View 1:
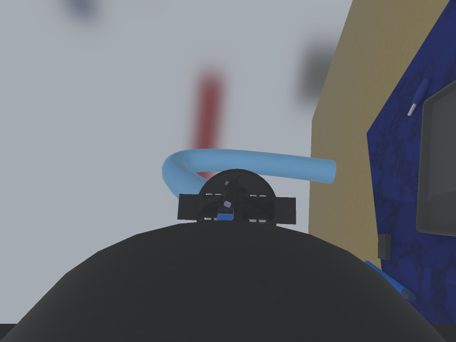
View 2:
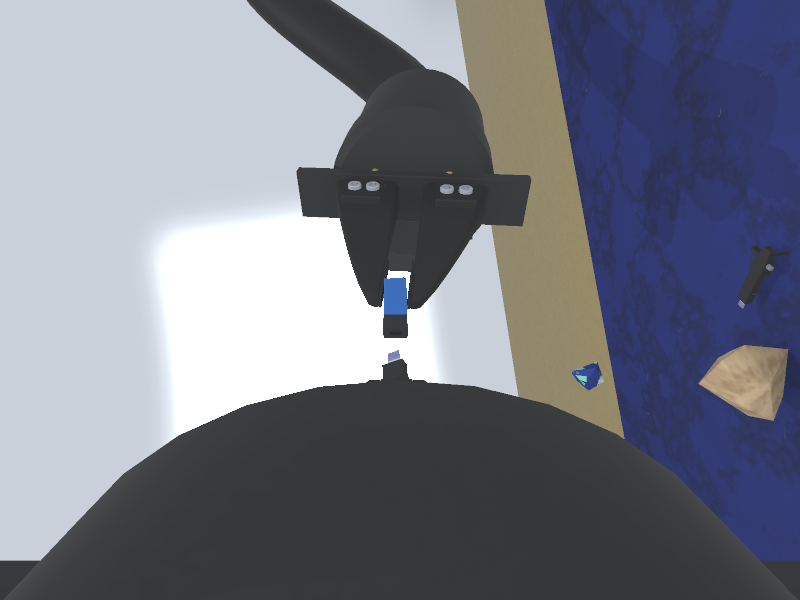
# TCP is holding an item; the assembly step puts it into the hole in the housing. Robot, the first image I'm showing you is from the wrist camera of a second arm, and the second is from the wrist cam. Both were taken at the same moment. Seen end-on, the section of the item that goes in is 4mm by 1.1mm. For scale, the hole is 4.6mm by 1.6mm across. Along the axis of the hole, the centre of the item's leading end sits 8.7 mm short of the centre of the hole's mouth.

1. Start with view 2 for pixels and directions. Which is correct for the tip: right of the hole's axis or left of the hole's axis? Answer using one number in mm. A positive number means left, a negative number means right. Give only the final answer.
0.5

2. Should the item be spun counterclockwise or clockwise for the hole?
Clockwise

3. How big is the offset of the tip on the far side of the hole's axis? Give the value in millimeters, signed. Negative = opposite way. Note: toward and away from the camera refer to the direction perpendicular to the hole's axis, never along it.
-1.3

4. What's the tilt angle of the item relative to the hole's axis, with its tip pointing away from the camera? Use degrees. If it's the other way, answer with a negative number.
1.1
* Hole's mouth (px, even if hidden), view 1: (226, 211)
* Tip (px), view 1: (227, 206)
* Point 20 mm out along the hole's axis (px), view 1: (229, 195)
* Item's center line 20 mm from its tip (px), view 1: (231, 192)
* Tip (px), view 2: (393, 352)
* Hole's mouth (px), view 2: (395, 333)
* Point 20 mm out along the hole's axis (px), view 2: (395, 386)
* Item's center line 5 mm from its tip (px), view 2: (394, 365)
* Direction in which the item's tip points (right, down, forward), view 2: [-0.05, -0.70, 0.71]
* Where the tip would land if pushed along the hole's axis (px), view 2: (393, 330)
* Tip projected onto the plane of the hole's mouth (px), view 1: (225, 213)
